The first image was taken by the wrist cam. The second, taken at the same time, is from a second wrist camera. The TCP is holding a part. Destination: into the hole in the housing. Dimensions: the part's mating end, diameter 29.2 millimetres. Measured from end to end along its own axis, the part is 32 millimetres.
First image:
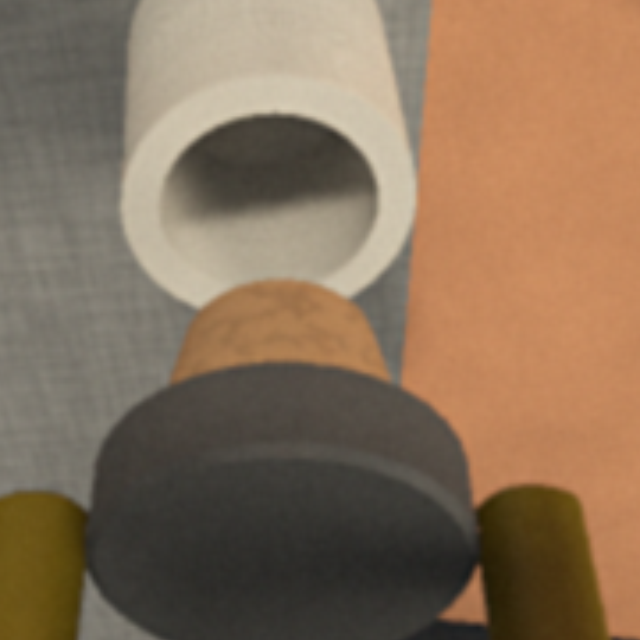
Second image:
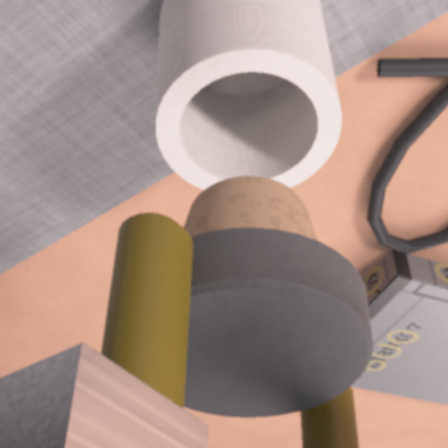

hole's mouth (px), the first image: (269, 210)
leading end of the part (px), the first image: (279, 350)
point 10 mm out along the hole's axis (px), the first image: (273, 260)
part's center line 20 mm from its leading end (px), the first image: (280, 481)
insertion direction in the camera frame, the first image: [-0.04, -0.79, 0.61]
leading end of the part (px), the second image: (247, 221)
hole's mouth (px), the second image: (248, 131)
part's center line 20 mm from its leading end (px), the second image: (248, 303)
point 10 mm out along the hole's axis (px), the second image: (251, 164)
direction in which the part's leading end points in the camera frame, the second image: [0.01, -0.81, 0.59]
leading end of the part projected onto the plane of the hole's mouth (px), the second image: (242, 134)
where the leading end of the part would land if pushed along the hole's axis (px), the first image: (268, 220)

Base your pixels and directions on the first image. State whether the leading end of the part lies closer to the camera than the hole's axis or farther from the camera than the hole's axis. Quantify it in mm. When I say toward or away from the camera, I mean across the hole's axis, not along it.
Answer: 2 mm farther

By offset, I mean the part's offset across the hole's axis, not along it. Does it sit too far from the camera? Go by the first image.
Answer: Yes.

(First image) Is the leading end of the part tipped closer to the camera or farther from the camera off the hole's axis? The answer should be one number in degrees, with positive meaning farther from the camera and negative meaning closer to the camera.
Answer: -1

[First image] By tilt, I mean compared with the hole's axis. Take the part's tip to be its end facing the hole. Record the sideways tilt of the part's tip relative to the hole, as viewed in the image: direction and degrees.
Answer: Right, 3°

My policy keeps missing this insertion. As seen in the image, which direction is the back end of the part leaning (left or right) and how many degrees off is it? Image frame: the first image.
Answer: Left, 3 degrees
